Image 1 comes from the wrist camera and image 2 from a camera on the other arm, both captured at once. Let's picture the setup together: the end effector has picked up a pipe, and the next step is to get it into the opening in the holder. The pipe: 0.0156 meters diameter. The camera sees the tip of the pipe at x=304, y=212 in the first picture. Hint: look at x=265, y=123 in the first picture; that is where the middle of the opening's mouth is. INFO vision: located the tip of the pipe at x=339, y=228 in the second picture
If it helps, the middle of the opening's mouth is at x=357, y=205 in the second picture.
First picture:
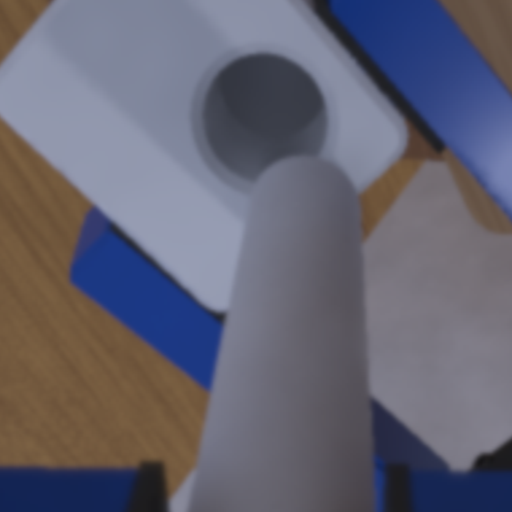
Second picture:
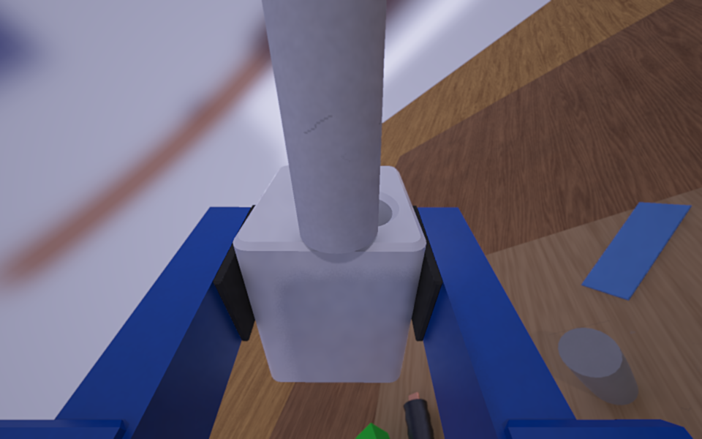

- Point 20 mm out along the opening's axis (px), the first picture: x=256, y=168
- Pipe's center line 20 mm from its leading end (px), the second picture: x=332, y=124
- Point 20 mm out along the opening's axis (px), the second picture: x=359, y=118
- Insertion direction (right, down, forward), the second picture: [-0.01, 0.85, 0.53]
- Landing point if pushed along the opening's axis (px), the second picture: x=339, y=234
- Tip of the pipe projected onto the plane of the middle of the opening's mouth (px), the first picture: x=305, y=208
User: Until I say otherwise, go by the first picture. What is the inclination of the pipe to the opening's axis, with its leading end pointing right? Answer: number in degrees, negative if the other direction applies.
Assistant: 0
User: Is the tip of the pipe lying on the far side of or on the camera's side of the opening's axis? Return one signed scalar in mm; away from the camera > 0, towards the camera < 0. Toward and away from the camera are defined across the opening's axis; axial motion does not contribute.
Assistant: 10.5
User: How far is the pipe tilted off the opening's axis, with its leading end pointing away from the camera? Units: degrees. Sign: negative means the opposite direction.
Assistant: -2
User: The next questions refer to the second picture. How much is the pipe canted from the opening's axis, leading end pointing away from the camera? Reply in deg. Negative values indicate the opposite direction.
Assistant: 1
